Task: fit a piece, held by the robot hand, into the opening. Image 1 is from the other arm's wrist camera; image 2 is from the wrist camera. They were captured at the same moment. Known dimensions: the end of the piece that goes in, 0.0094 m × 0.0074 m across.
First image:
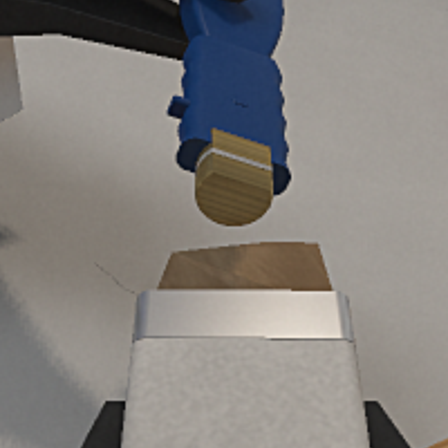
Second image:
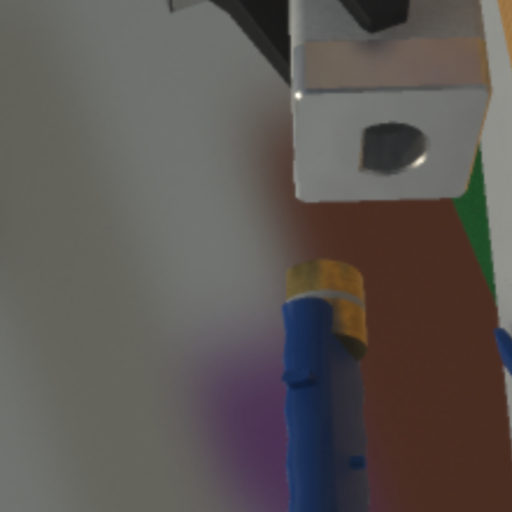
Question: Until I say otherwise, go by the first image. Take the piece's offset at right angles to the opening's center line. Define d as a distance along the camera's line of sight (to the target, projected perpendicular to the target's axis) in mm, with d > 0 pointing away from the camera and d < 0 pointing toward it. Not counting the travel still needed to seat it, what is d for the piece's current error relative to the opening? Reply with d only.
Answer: -9
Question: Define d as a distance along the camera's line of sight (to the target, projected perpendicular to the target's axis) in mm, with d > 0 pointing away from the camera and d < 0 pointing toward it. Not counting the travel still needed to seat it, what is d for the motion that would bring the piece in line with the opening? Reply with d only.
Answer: 9
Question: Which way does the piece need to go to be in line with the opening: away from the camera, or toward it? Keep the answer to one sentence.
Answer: It needs to go away from the camera.
